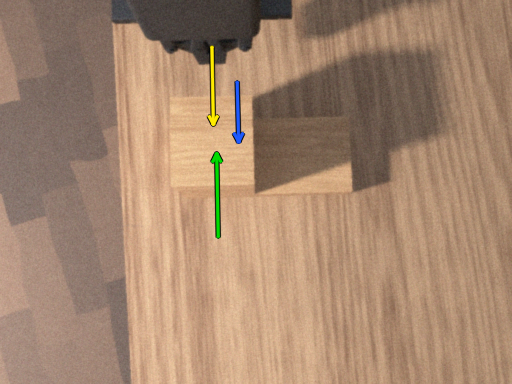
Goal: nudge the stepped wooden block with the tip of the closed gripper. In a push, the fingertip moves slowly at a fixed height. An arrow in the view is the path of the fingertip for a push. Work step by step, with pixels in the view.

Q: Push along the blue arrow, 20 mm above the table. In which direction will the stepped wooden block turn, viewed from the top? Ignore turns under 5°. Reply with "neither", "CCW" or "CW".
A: Center of mass: [238, 153]
Path: [237, 82] to [238, 141]
The line of the push goes through the center of mass.
That leaves almost no lever to turn it.
Answer: neither
